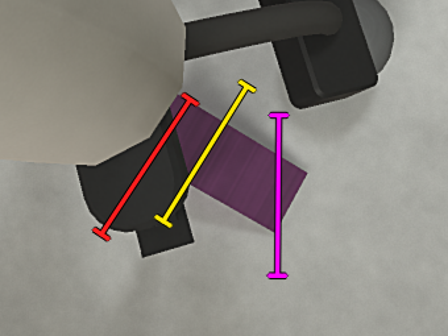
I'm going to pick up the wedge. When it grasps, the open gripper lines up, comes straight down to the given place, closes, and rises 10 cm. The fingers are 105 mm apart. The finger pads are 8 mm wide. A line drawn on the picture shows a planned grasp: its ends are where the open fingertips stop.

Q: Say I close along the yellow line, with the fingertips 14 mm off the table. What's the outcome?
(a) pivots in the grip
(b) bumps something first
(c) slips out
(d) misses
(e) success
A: e
